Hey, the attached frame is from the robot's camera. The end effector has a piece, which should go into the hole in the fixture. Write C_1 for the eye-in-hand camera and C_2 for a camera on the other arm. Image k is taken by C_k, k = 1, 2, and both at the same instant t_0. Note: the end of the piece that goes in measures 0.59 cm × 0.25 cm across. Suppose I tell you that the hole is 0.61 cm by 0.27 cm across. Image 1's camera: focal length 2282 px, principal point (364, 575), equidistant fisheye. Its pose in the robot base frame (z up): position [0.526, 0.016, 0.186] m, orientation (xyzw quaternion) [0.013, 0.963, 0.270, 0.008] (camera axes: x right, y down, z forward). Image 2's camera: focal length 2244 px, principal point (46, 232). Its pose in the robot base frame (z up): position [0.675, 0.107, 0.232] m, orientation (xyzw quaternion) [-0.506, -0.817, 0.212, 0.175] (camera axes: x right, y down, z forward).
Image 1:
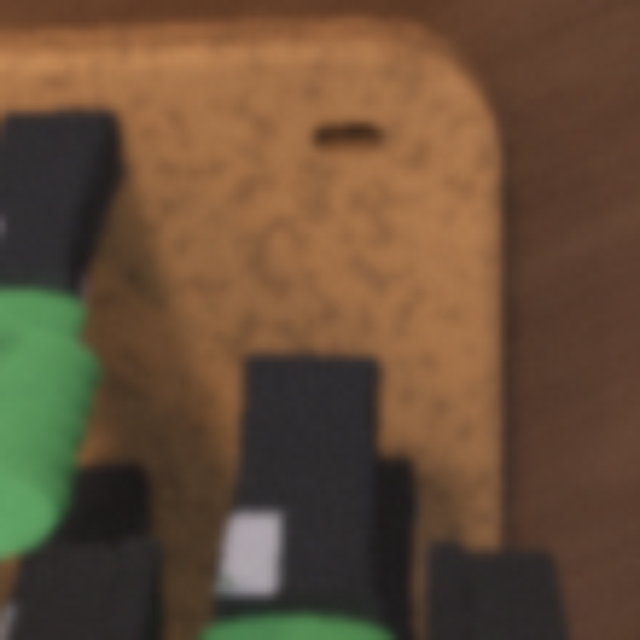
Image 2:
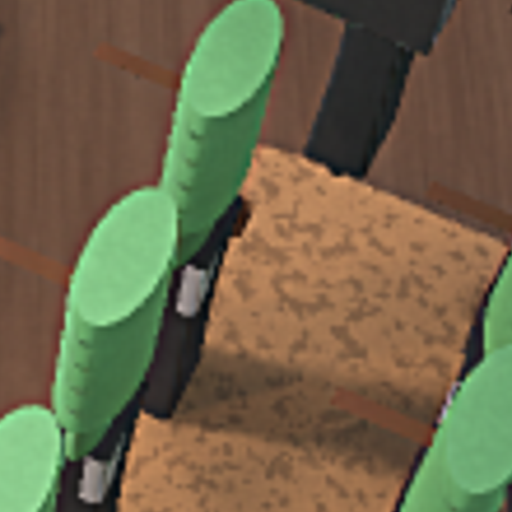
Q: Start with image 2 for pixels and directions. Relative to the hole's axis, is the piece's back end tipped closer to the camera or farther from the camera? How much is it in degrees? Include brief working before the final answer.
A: If it were straight, the piece would be seen about 35° from end-on
It's seen about 35° from end-on
Its back end leans 35 - 35 = 0°
Answer: 0 degrees
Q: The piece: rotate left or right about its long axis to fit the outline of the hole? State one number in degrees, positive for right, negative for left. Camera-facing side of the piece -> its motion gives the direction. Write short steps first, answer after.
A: Across its tip, its midline runs from (333, 158) to (347, 165)
Matched to the hole, that would run from (333, 159) to (348, 165)
So it's rolled about 2° left
Answer: 2
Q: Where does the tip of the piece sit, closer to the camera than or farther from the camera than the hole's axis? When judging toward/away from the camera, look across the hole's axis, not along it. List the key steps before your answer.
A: Image 2: tip at (340, 162), hole at (238, 218)
Image 1: tip at (313, 364), hole at (347, 138)
Let g be the gap along the axis, d the offset away from image 2's camera, and s the offset to the right in image 2
s ≈ 9.3 mm
In image 2 it looks 8.8 mm out along the axis: 0.55 g + 0.84 d - 0.03 s = 8.8
In image 1 it looks -1.9 mm across the axis (right is positive): 0.98 d + 0.21 s = -1.9
Solving: g = 22.5 mm, d = -3.9 mm
Answer: closer
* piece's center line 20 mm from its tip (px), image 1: (304, 493)
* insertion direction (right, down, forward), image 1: [0.01, -0.52, 0.85]
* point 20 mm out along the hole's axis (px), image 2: (264, 123)
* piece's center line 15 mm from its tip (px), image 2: (367, 82)
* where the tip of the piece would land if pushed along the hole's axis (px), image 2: (305, 267)
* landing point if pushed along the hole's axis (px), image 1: (320, 247)
